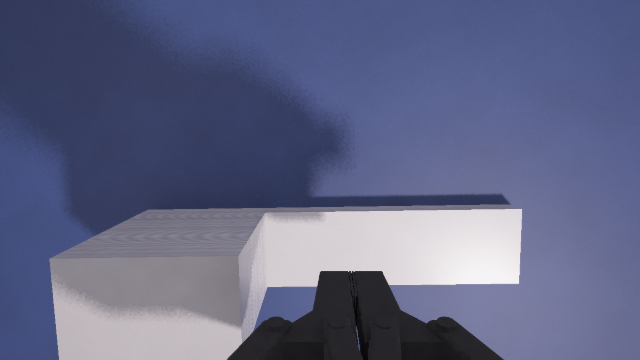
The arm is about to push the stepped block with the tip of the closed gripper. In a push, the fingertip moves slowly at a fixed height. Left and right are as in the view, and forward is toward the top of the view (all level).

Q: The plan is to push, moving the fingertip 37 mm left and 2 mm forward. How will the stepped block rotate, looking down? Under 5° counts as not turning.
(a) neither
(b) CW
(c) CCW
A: a
